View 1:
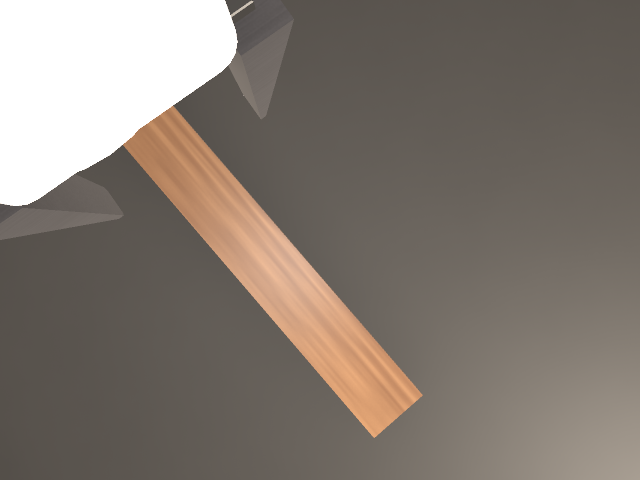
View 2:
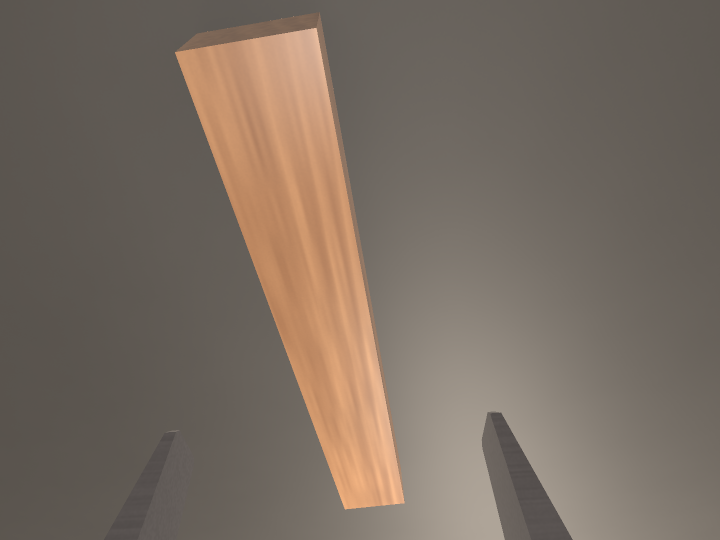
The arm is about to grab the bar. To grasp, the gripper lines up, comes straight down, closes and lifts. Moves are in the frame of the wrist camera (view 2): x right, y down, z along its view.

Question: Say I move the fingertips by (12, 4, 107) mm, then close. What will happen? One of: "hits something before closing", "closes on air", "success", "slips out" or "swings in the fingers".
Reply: success

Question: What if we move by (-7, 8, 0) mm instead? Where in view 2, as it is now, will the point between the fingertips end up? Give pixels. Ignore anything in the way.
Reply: (310, 464)

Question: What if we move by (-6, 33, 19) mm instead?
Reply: (320, 516)

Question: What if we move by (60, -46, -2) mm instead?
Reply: (554, 268)
